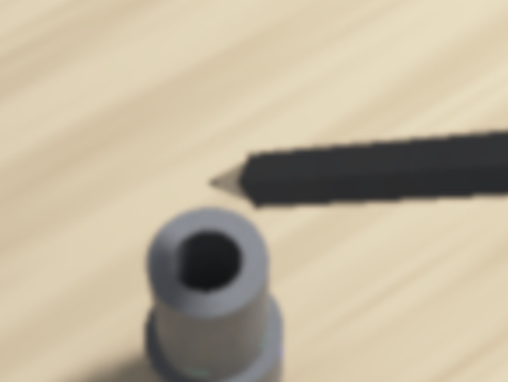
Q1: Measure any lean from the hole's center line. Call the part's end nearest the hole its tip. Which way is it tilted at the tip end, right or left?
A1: left

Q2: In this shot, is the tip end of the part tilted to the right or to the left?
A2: It's tilted to the left.

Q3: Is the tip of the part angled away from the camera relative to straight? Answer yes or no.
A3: yes

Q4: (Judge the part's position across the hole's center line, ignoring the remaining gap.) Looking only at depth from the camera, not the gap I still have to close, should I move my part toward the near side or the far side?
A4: Toward the near side.

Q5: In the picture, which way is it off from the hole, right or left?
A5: right
